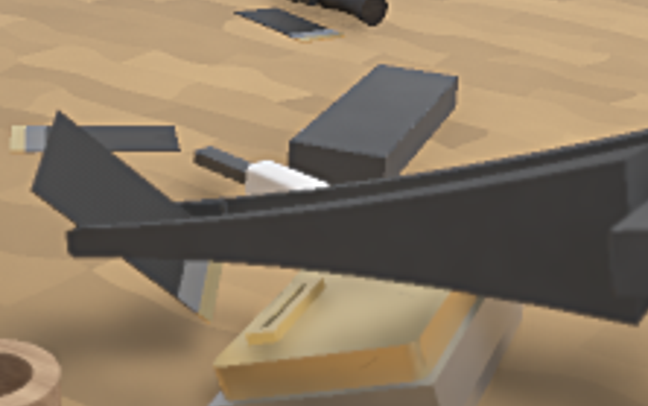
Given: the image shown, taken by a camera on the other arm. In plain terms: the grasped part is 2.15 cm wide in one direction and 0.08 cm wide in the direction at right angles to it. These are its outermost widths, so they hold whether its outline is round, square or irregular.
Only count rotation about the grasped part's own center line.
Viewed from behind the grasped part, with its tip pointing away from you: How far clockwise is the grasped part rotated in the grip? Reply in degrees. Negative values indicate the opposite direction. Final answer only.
10.5

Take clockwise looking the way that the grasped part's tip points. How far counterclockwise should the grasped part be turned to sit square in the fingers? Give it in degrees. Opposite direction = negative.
10.5

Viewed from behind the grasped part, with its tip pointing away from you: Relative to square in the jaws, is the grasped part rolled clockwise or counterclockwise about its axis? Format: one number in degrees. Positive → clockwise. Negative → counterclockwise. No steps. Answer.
10.5

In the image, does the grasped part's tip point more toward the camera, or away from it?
away
